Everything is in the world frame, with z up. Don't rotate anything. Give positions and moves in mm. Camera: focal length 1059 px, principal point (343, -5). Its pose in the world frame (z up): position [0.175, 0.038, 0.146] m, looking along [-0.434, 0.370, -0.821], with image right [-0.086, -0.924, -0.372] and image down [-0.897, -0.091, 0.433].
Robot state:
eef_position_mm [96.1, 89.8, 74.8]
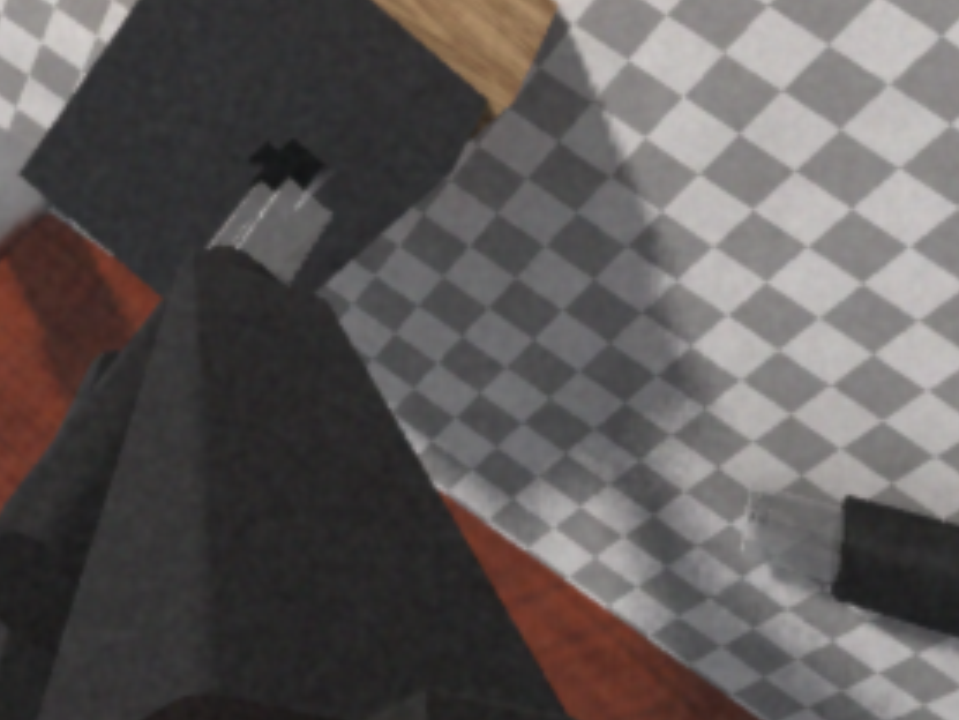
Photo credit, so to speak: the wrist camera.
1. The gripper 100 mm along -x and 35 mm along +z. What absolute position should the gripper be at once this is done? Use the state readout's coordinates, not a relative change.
[-3.9, 89.8, 109.8]
